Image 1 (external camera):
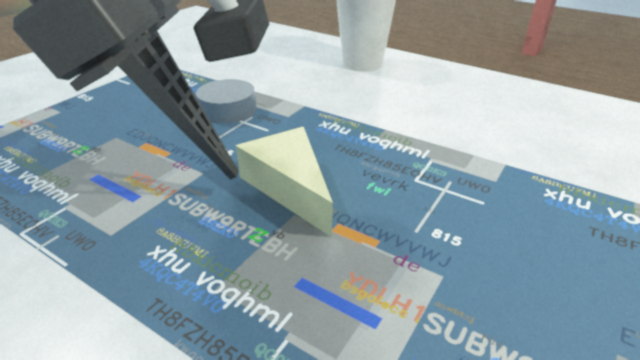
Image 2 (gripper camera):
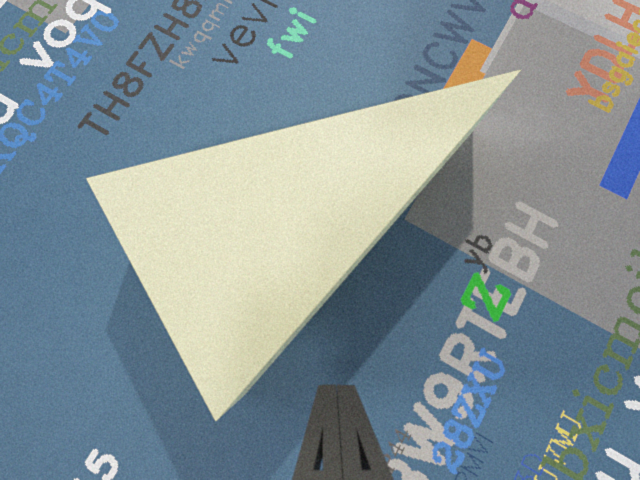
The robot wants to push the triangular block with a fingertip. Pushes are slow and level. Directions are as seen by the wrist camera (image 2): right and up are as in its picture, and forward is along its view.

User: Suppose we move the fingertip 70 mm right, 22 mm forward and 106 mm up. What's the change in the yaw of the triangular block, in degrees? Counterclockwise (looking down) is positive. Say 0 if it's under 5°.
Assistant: 0

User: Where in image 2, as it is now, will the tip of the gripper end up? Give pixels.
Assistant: (570, 7)

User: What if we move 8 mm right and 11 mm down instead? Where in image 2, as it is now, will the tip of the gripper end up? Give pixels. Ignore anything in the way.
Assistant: (371, 444)
